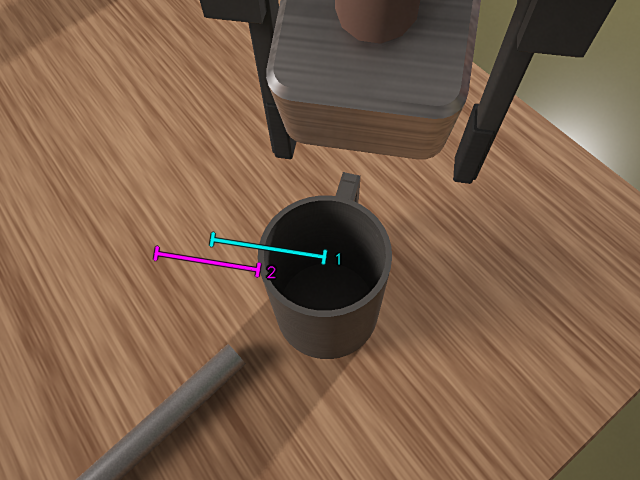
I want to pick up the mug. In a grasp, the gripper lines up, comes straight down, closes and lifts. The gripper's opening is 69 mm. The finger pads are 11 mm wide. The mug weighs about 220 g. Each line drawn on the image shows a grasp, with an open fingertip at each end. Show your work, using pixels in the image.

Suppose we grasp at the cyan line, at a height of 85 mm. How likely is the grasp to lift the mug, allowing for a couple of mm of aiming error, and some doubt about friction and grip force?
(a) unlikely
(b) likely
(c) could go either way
Open fingertips: (212, 239) and (324, 257)
Way in: clear.
The fingers overlap it by 11 mm from their tips.
Width at the pads: 3 mm
Once gripped, the pads press on it head-on.
Weight: about 220 g
Center of mass: (328, 279), 37 mm horizontally from the middle of where it's gripped
The pads can hold that.
Answer: b
